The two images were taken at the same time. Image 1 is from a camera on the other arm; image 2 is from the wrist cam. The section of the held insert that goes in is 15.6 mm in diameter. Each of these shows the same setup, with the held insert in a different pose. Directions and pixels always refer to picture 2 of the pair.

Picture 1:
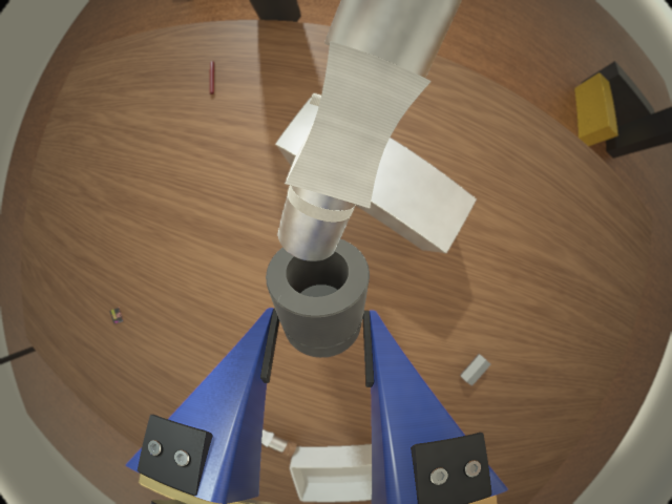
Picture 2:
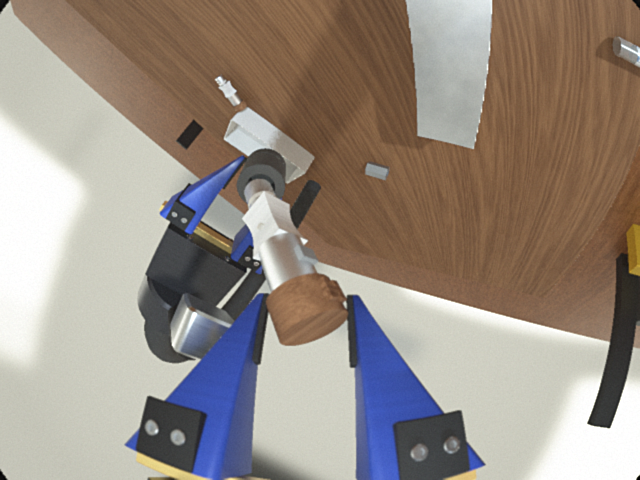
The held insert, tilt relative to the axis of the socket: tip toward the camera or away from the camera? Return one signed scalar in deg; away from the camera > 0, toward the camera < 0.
-3
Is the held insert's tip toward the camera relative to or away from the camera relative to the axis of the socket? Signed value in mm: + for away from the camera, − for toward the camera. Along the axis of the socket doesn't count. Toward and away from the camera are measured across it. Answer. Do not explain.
-3.0

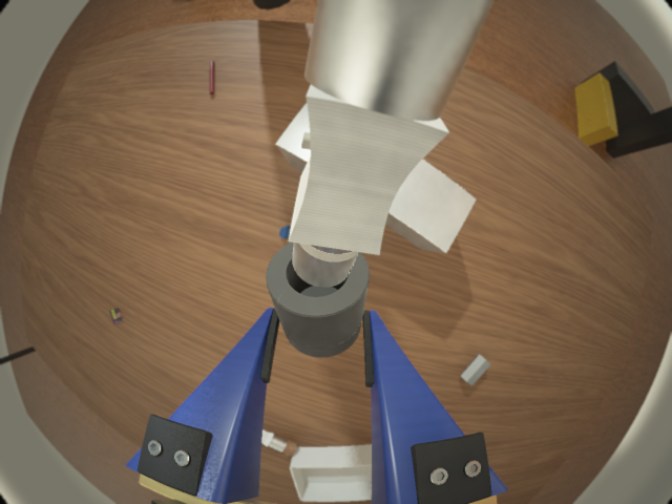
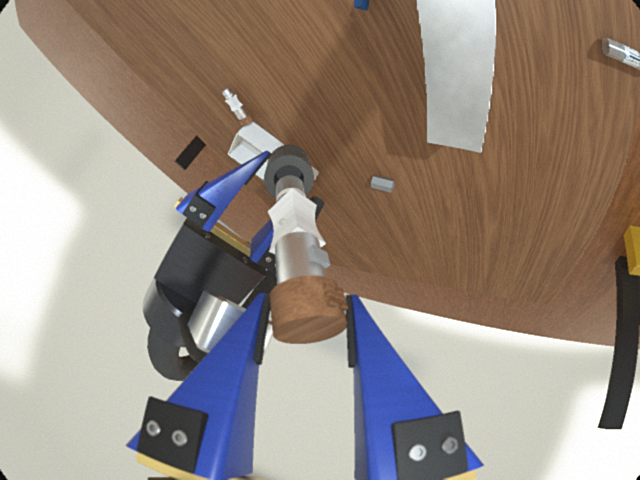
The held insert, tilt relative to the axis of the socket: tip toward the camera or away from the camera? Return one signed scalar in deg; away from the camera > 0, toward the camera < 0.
-14
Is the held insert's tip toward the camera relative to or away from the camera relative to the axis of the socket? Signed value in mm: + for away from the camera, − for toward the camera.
2.2
